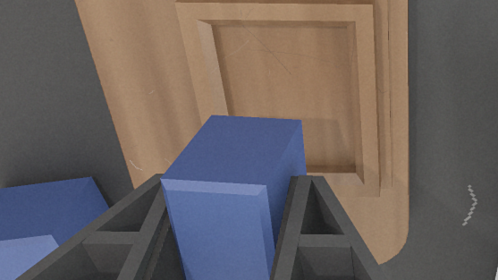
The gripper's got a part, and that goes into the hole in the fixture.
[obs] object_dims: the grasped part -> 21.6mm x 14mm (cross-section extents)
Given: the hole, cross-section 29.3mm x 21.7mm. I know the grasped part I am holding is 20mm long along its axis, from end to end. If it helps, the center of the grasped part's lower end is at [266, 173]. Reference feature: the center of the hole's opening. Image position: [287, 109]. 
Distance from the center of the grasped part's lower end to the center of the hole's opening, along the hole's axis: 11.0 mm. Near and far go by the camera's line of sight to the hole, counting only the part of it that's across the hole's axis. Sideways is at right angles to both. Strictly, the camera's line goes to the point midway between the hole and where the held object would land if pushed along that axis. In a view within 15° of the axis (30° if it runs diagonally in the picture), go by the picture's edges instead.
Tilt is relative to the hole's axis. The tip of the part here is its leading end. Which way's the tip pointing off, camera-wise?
Away from the camera.
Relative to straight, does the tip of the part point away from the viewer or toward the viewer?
away
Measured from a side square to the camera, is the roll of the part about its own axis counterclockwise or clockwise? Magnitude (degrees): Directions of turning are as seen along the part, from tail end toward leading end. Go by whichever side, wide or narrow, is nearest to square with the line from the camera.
29.8° counterclockwise
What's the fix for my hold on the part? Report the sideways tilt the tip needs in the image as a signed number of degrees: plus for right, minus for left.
-6.3°
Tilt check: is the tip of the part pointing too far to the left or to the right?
right
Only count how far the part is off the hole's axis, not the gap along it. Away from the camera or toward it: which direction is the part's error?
Away from the camera.
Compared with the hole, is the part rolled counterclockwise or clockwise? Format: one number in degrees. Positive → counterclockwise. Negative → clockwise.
0.0
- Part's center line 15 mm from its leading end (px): [235, 229]
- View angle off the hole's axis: 33.2°
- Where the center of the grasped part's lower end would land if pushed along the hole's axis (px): [278, 136]
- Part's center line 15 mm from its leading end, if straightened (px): [245, 236]
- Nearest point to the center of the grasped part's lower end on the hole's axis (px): [275, 145]
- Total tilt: 6.7°
